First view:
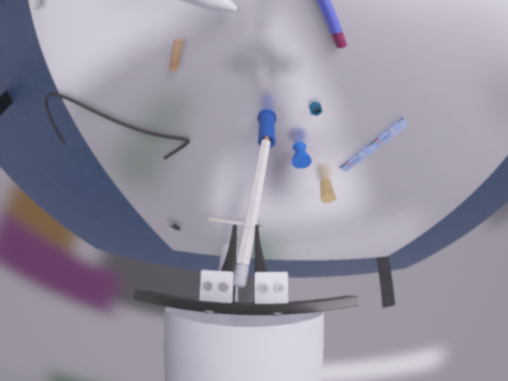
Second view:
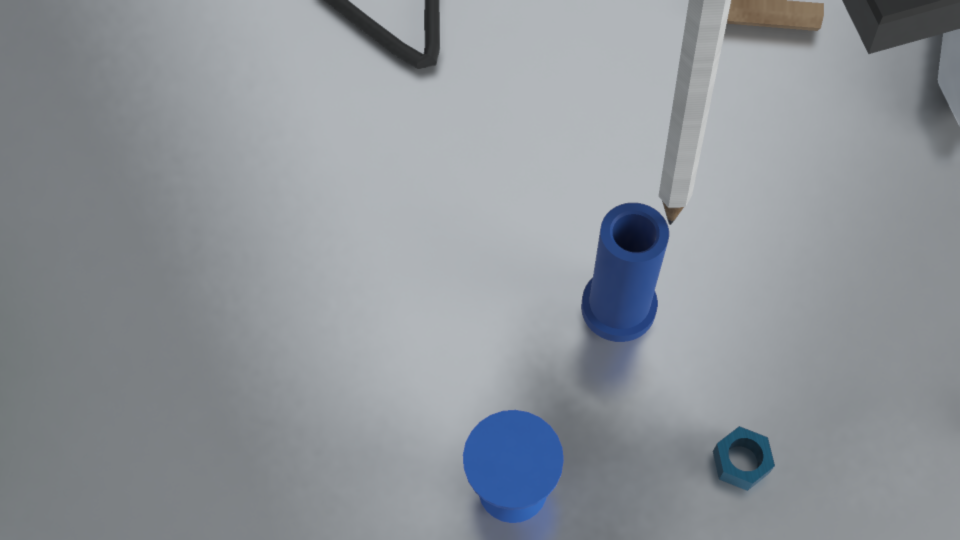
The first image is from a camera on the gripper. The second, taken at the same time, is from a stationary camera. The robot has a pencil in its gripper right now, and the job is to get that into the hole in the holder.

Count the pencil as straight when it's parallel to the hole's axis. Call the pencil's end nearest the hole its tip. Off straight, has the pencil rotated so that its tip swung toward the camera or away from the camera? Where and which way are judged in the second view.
Toward the camera

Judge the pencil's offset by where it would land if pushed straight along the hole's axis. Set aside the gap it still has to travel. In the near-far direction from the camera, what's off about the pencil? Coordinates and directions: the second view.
It's too far from the camera.

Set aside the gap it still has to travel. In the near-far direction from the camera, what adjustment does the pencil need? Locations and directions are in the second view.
Move it nearer the camera.

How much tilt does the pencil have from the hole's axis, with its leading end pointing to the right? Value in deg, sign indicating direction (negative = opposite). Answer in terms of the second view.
+3

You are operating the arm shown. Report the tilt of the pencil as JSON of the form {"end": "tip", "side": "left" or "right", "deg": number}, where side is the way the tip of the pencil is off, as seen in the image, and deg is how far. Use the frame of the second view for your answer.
{"end": "tip", "side": "right", "deg": 3}

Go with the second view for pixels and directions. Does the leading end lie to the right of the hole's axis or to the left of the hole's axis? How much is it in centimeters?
0.8 cm right

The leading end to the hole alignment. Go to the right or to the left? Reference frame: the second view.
left
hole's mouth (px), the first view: (266, 142)
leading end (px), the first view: (267, 134)
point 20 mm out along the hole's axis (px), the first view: (266, 157)
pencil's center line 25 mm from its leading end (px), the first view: (263, 154)
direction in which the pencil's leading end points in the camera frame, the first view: [0.16, -0.80, 0.57]
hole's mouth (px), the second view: (634, 231)
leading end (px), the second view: (670, 223)
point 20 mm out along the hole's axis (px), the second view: (644, 186)
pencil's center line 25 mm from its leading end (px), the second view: (682, 155)
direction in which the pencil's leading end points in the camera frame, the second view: [0.05, 0.55, 0.83]
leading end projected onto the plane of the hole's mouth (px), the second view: (670, 224)
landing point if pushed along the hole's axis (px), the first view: (267, 134)
